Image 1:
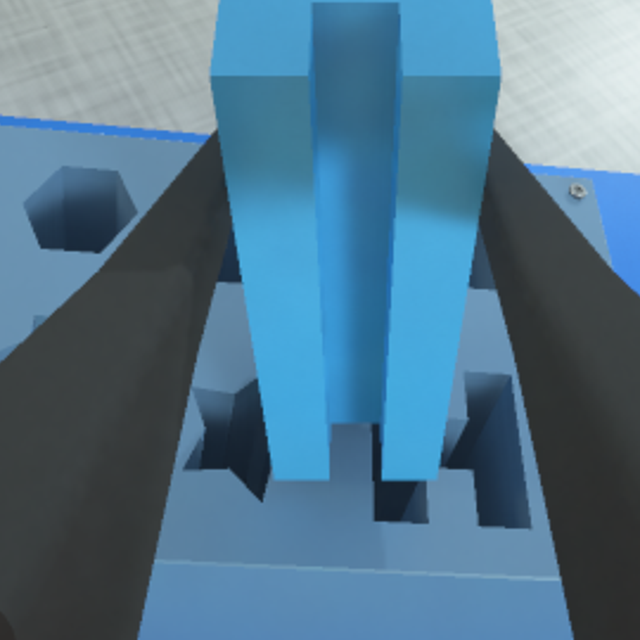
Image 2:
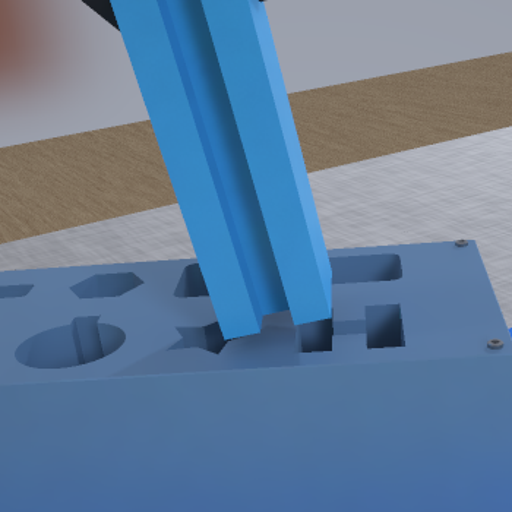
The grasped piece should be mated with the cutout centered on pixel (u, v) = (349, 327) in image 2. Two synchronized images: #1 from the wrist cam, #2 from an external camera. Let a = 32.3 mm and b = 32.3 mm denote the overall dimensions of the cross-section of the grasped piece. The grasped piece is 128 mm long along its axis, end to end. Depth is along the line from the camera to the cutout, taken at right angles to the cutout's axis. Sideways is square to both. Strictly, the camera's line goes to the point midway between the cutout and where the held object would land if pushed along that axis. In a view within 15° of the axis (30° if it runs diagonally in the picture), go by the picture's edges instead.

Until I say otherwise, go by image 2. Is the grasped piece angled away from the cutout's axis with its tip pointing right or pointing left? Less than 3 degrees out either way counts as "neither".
right

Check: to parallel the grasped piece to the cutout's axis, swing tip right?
no

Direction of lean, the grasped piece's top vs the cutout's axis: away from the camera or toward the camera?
toward

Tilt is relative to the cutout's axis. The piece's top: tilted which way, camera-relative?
Toward the camera.

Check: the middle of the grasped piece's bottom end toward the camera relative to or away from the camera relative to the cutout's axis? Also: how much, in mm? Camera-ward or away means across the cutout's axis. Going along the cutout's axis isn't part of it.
6.4 mm away

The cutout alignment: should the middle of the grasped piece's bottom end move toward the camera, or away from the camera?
toward

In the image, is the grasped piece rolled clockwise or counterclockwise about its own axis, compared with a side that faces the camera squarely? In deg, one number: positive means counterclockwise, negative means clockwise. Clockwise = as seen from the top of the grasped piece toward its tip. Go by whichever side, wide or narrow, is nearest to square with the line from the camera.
-10
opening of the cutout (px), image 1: [447, 443]
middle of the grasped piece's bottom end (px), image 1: [355, 397]
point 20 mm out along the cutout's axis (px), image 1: [468, 398]
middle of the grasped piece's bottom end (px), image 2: [280, 304]
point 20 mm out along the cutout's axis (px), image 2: [344, 264]
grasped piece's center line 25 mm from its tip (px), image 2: [258, 228]
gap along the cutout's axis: 6.9 mm
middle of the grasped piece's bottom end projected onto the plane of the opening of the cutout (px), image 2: [282, 324]
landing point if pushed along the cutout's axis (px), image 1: [350, 412]
